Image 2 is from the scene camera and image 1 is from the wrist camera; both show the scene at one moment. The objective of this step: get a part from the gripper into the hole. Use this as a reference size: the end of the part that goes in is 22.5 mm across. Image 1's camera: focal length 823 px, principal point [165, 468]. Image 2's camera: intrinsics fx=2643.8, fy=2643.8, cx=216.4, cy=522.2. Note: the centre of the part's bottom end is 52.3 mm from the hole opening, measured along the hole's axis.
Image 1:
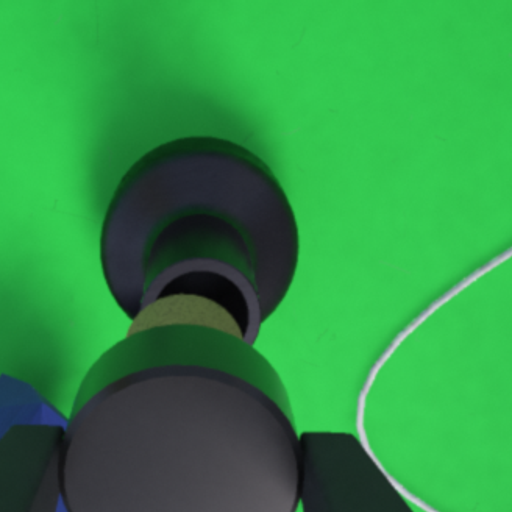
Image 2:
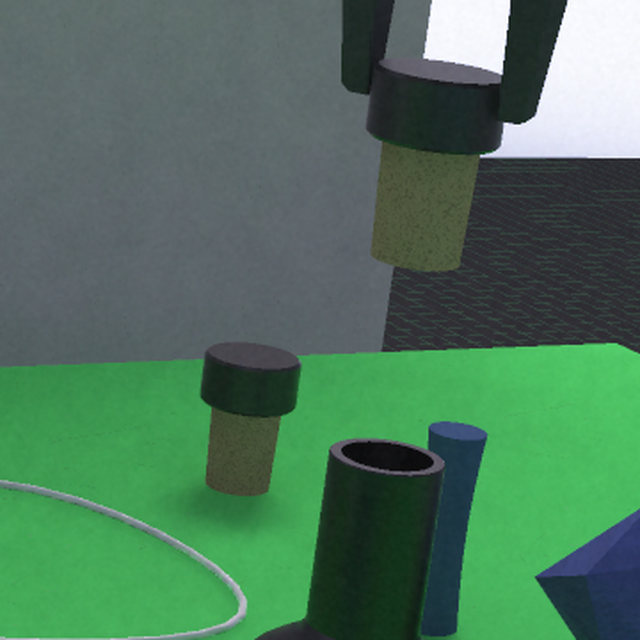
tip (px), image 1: [183, 353]
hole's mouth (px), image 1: [200, 318]
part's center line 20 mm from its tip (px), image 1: [182, 402]
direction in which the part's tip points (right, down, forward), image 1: [0.03, -0.49, 0.87]
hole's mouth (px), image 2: [387, 456]
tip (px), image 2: [414, 259]
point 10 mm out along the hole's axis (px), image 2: [393, 417]
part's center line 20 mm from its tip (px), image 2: [427, 175]
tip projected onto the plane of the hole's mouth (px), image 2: [383, 471]
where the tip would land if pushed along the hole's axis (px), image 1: [186, 268]
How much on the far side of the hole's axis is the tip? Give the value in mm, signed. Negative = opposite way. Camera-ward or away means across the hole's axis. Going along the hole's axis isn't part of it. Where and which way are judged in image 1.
-12.0
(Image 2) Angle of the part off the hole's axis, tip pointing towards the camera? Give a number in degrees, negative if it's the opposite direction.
0
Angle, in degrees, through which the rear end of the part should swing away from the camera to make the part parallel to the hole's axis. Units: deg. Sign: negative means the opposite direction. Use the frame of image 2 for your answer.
0
